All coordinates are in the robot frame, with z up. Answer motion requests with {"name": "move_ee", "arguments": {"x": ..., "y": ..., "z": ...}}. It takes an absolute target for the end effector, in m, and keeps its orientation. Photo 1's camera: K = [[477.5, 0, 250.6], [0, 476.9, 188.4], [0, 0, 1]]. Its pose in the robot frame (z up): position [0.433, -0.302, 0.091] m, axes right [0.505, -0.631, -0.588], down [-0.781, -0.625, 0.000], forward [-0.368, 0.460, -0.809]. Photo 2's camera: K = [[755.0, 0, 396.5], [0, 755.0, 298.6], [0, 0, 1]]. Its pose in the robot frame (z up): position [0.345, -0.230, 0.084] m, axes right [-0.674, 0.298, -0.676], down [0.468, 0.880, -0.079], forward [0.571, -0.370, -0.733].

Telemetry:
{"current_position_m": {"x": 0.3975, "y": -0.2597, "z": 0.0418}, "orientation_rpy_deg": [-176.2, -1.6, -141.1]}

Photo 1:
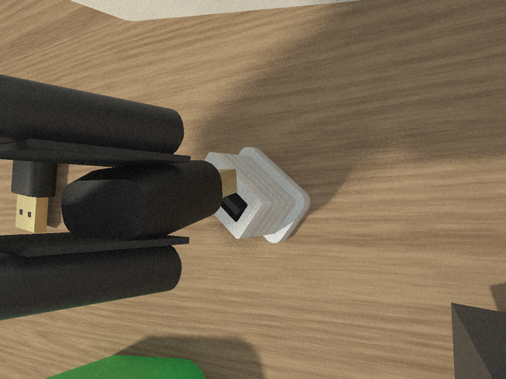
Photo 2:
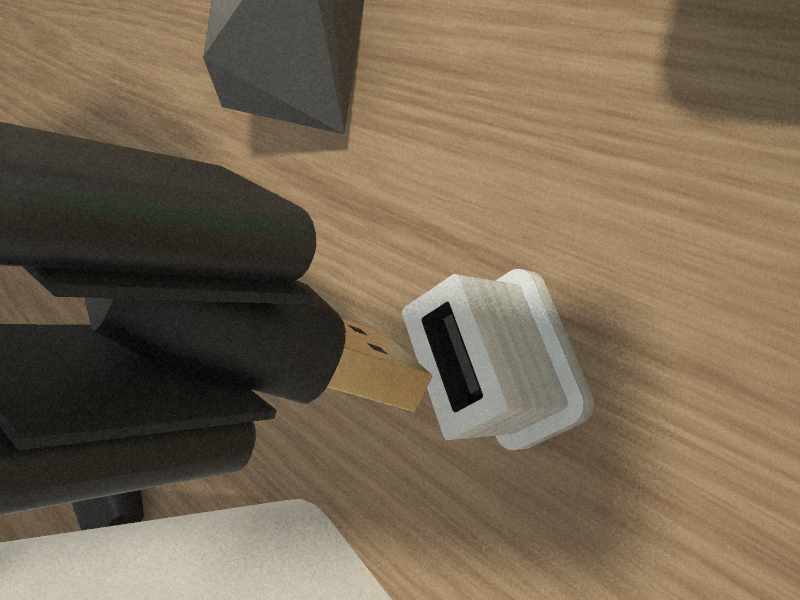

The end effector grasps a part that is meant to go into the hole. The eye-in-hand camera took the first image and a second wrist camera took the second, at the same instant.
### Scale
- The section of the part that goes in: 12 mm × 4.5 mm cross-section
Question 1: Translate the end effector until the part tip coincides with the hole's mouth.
{"name": "move_ee", "arguments": {"x": 0.3947, "y": -0.2604, "z": 0.0356}}
